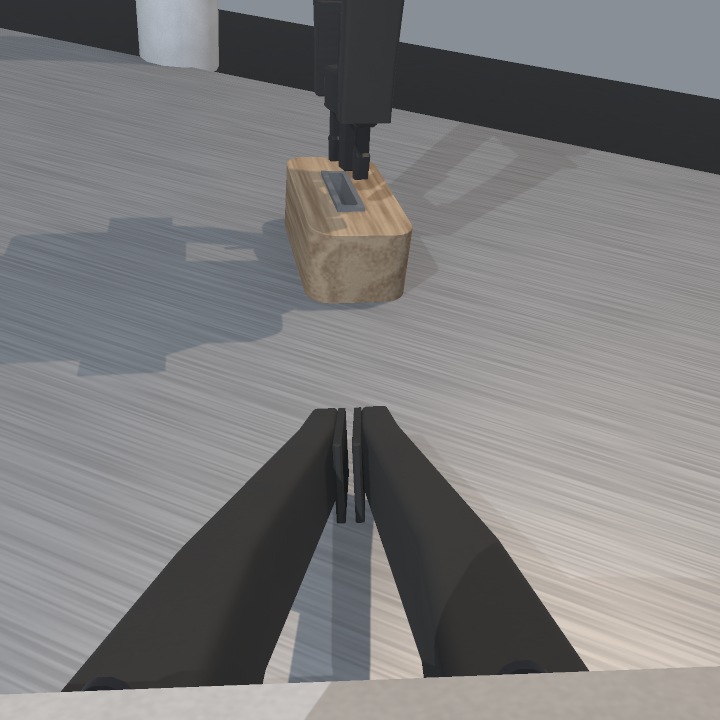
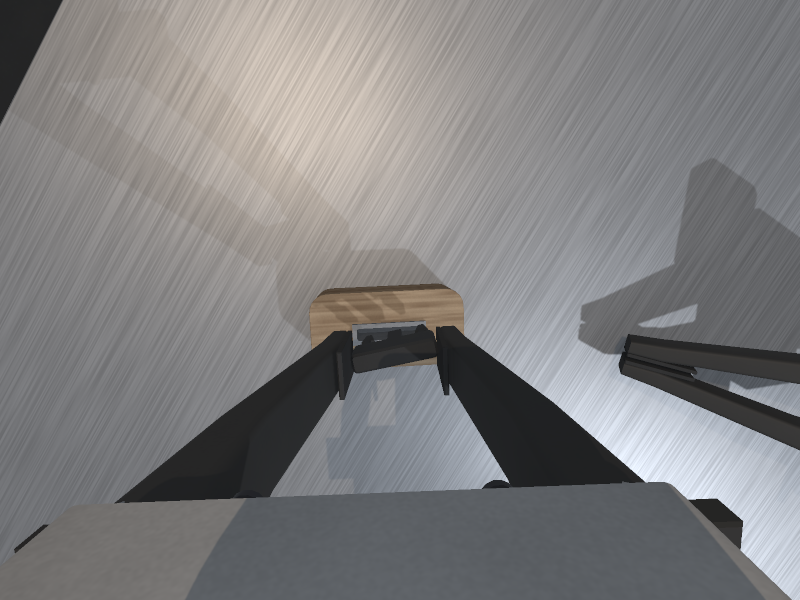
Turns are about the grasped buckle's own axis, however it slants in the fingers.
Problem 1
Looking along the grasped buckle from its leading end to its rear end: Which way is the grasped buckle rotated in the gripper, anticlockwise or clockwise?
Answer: Clockwise
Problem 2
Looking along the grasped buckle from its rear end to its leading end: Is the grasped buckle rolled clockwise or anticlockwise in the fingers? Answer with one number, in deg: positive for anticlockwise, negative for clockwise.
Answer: 10
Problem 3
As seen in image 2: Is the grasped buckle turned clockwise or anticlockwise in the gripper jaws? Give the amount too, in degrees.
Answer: Anticlockwise, 10°
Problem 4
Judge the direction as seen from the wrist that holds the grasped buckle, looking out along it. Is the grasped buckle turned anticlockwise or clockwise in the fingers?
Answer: Anticlockwise
